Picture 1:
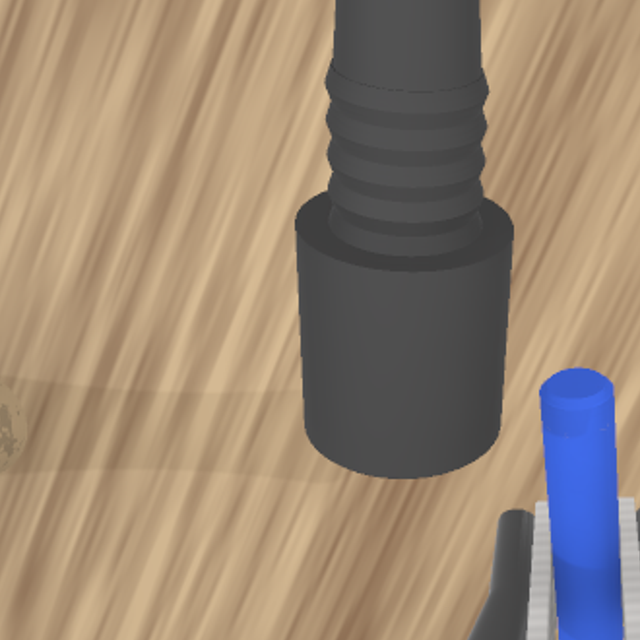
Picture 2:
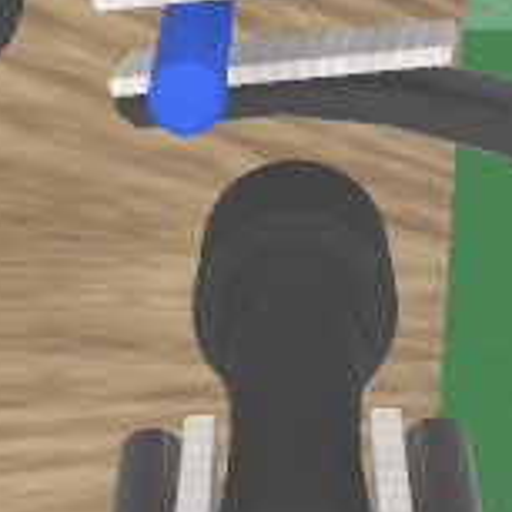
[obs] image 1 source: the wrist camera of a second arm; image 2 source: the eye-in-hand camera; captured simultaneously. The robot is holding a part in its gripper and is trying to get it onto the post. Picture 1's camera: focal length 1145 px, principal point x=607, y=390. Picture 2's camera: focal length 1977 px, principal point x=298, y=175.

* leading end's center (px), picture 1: x=404, y=422
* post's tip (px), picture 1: x=576, y=382
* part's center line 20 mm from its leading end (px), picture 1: x=406, y=225
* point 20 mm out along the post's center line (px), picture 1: x=565, y=194
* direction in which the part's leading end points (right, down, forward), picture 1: [-0.11, 0.84, 0.54]
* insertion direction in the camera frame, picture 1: [0.04, 0.85, 0.53]
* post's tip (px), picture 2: x=185, y=101
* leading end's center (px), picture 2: x=295, y=249
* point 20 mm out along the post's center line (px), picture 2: x=175, y=179
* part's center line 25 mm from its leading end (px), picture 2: x=295, y=328
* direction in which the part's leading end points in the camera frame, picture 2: [0.00, -0.23, 0.97]
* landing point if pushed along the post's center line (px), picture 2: x=295, y=242
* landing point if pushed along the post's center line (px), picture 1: x=406, y=435

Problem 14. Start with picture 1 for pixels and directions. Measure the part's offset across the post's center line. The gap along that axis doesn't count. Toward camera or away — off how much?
6.2 mm toward the camera.

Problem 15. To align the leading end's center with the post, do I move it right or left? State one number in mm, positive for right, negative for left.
16.8

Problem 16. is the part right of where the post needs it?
no

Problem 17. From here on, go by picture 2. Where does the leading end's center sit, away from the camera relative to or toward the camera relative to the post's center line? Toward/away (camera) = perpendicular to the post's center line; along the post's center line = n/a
away

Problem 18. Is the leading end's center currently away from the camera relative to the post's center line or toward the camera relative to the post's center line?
away

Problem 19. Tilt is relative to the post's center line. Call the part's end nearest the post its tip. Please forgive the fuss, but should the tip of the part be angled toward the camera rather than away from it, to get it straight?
Yes

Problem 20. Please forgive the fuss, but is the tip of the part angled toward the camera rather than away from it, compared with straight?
No
